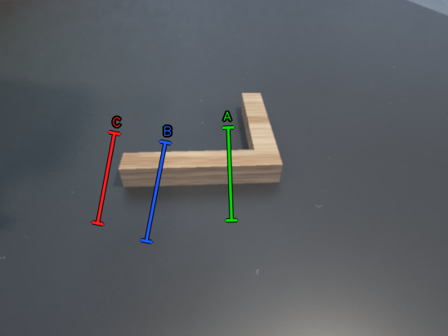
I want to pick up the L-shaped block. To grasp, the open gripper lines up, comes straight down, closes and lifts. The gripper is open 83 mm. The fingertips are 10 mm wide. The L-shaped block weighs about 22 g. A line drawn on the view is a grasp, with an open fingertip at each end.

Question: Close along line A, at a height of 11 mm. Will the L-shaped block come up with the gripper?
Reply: Yes
